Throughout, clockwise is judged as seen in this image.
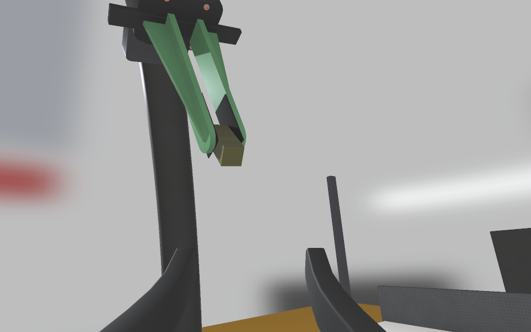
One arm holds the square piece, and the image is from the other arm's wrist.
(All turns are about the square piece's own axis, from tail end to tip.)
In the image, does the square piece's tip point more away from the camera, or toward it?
toward
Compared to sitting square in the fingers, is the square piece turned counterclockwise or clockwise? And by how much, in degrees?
0 degrees
